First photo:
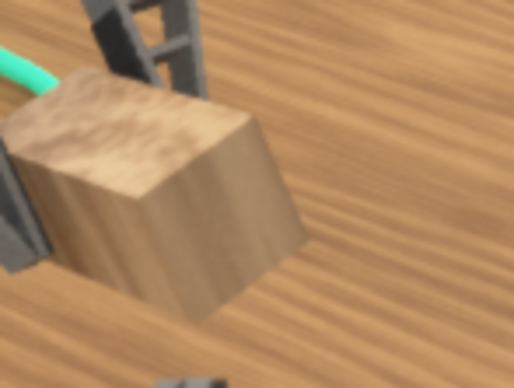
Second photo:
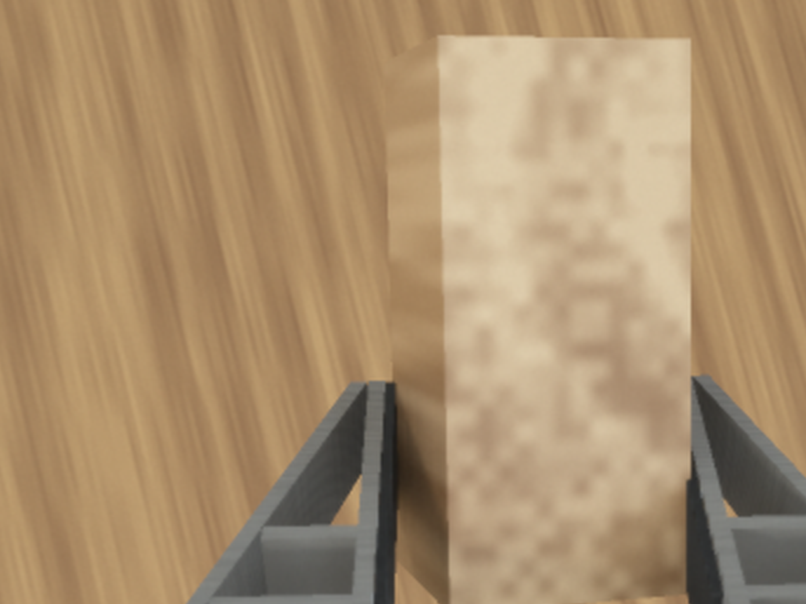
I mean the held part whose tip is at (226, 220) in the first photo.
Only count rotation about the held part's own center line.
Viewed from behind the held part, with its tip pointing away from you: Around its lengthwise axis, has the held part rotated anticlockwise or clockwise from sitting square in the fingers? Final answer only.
clockwise
